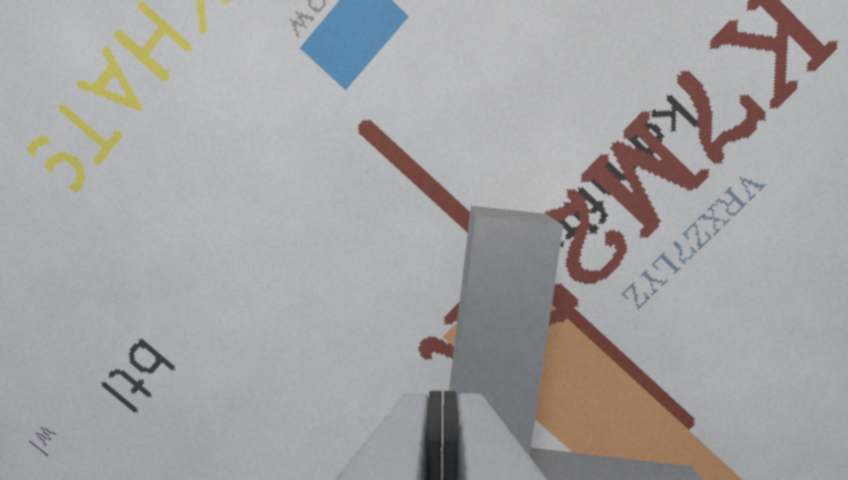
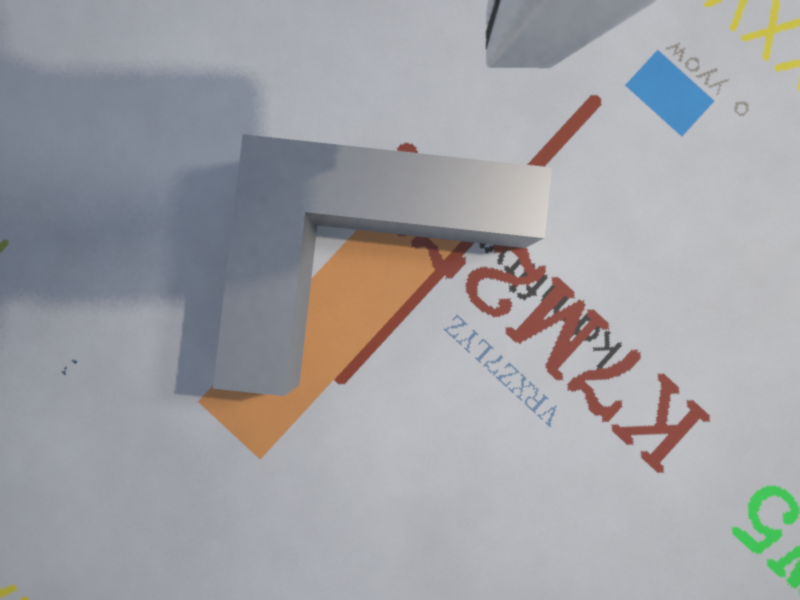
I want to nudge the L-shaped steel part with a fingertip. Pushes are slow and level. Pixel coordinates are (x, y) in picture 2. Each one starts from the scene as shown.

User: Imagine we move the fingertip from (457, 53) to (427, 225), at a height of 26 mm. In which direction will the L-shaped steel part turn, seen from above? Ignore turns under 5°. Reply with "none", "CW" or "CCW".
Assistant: CW

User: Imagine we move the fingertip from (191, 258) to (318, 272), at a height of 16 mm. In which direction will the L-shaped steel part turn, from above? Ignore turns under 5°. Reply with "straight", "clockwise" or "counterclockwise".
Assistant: counterclockwise

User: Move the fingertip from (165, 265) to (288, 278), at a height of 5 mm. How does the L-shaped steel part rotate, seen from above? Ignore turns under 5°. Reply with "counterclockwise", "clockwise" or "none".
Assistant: counterclockwise
